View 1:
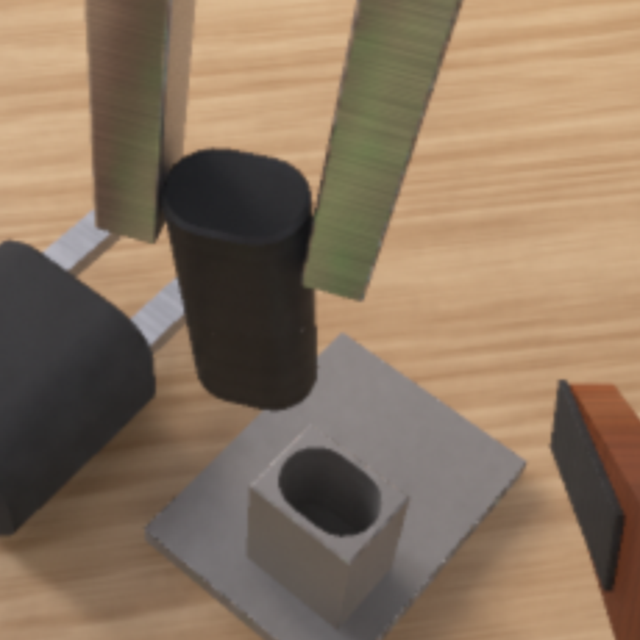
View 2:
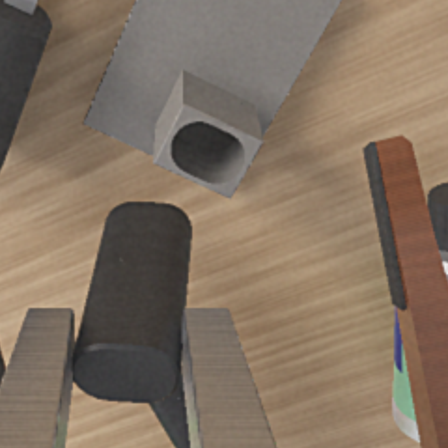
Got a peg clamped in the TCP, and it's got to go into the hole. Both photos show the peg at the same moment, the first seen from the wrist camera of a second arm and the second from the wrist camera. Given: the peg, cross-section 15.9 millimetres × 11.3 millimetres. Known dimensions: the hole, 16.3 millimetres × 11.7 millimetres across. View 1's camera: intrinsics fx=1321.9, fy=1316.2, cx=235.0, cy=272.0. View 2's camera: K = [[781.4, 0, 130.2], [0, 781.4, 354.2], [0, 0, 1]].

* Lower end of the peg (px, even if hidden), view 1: [256, 369]
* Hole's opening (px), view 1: [329, 490]
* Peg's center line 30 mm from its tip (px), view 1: [241, 243]
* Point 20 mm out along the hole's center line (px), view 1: [340, 422]
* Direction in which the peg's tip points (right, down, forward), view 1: [0.07, 0.52, 0.85]
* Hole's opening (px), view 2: [207, 153]
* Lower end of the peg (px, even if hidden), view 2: [148, 227]
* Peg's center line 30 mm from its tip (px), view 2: [131, 333]
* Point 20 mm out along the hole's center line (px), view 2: [210, 191]
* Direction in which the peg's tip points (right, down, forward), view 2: [0.10, -0.66, 0.75]
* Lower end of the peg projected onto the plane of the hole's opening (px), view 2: [153, 162]
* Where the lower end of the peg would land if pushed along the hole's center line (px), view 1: [251, 483]

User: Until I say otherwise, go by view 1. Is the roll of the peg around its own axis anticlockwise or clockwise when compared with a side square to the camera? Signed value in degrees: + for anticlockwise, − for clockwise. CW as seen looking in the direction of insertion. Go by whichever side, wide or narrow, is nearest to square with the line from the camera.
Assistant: -22

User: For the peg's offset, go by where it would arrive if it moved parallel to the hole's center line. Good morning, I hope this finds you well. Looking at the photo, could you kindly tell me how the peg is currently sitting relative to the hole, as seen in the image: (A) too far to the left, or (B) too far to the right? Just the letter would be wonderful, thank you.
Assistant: A

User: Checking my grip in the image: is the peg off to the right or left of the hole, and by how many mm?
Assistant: Left, 12 mm

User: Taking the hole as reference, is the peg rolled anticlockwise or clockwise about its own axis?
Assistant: Anticlockwise

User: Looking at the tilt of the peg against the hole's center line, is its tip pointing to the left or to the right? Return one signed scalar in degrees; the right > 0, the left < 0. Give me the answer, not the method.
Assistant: 4

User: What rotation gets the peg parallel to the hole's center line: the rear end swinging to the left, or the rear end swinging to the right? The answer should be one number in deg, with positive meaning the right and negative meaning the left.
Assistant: 4

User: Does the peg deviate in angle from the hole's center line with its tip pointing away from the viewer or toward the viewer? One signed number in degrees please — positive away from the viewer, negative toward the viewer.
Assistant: 5

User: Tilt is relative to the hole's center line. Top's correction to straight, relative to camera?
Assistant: 5° away from the camera.
